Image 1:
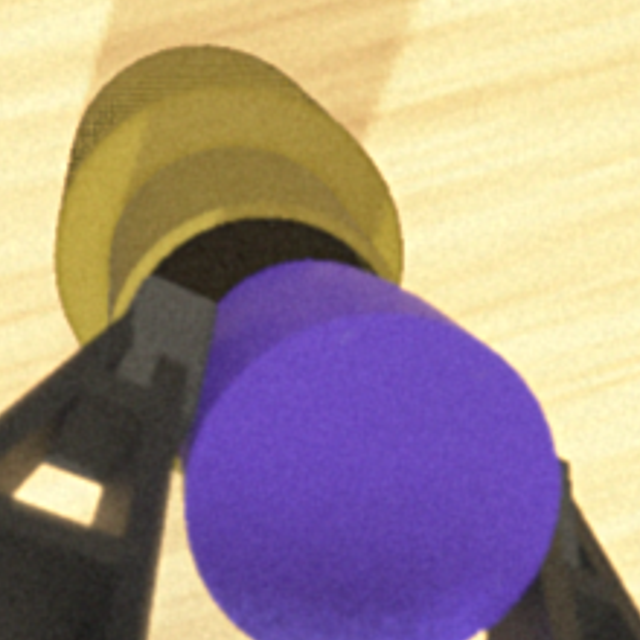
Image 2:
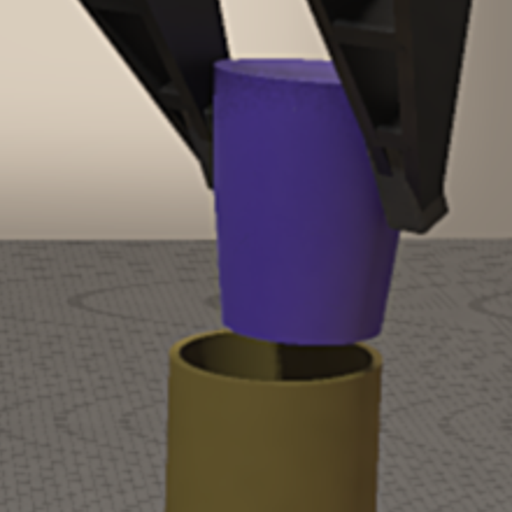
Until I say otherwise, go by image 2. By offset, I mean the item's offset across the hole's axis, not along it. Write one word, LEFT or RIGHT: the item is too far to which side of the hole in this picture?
RIGHT
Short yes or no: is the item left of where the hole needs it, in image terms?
No
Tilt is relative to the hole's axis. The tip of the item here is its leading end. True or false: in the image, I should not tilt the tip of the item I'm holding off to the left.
True
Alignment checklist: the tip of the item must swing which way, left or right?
right
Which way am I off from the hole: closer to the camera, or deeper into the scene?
Closer to the camera.
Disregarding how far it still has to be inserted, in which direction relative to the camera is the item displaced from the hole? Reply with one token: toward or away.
toward
